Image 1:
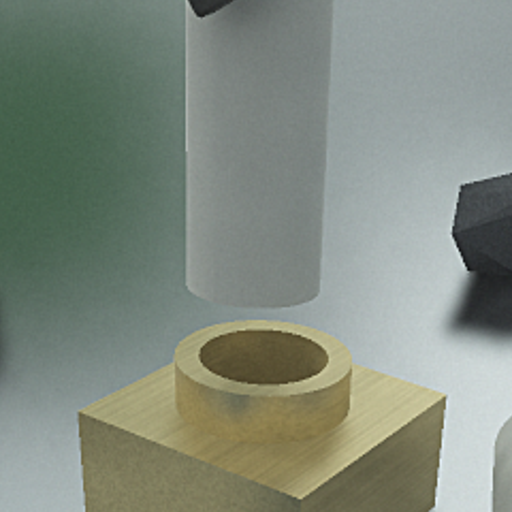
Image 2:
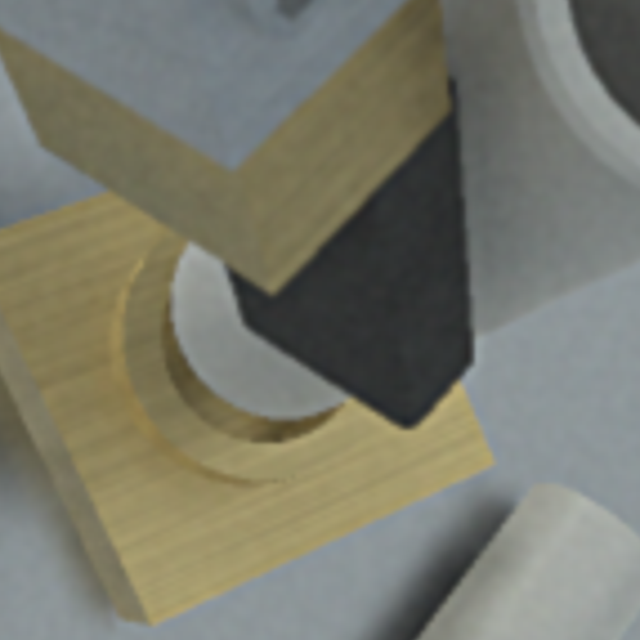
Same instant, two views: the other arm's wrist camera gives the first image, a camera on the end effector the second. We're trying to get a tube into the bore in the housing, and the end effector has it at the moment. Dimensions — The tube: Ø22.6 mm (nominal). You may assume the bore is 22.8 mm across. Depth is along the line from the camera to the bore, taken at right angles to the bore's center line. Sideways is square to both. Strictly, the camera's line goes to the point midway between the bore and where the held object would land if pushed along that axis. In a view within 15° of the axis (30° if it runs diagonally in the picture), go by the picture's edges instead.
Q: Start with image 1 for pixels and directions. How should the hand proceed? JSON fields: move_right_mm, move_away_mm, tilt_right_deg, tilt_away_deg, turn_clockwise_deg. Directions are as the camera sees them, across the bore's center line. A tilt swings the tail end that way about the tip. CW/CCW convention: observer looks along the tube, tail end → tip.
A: {"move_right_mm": 1.9, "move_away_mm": -0.5, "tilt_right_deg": -1, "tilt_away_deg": -4, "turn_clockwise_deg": 0}
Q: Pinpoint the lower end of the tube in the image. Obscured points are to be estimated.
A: (253, 286)
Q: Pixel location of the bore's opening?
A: (263, 356)
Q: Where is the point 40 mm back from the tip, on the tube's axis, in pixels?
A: (259, 34)
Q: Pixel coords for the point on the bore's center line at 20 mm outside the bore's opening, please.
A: (265, 246)
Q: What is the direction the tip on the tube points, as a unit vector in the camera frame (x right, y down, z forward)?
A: [-0.07, 0.86, 0.50]
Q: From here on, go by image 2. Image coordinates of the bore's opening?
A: (263, 342)
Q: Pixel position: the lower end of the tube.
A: (279, 311)
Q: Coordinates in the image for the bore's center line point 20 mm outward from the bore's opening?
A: (311, 315)
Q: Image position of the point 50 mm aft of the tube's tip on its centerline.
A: (472, 171)
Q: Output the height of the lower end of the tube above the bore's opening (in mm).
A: 12.6 mm
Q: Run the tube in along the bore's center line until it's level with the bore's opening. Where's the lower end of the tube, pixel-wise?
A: (251, 329)
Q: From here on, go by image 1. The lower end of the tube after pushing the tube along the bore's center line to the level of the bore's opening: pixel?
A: (253, 354)
